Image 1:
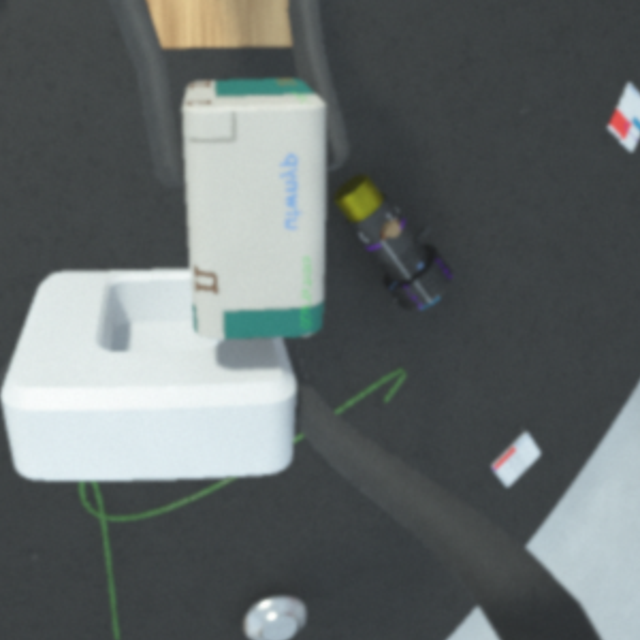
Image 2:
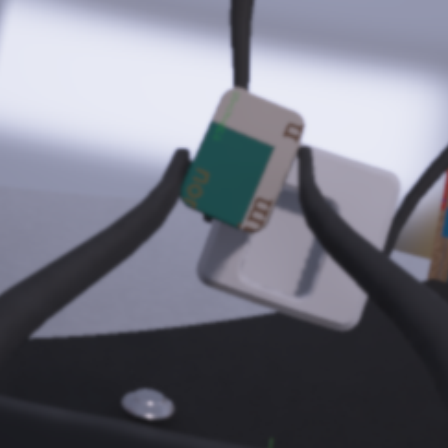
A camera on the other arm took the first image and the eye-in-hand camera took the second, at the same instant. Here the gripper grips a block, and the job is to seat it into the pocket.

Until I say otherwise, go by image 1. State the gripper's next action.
Twist the block 3° anticlockwise, as seen from its rear end. Shift the block 16 mm to the left and 12 mm further from the camera. Then push it straight in.
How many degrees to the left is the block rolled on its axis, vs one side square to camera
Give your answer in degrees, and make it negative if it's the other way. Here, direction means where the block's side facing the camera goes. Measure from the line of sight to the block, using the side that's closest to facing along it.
-3
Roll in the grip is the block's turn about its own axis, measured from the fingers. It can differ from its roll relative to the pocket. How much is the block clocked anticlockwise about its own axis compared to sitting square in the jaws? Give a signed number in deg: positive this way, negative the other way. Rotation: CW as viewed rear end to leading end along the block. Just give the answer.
-24
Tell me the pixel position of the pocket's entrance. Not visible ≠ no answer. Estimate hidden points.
[159, 308]
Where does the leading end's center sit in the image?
[254, 299]
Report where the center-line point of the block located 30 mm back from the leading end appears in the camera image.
[250, 106]
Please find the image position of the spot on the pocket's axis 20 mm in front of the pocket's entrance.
[154, 201]
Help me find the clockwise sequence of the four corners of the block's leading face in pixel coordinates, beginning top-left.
[199, 269], [299, 265], [321, 335], [196, 340]
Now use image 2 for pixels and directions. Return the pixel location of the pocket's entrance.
[289, 241]
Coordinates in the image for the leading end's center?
[249, 172]
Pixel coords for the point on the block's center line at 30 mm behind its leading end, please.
[243, 160]
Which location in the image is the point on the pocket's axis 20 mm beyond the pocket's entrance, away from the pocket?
[290, 241]
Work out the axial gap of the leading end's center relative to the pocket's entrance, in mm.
8 mm
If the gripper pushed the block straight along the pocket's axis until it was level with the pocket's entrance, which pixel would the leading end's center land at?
[250, 176]
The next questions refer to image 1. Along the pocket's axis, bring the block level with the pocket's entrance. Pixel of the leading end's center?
[253, 343]
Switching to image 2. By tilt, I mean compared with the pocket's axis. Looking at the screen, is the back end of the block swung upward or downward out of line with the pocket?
downward
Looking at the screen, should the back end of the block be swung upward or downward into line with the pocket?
upward
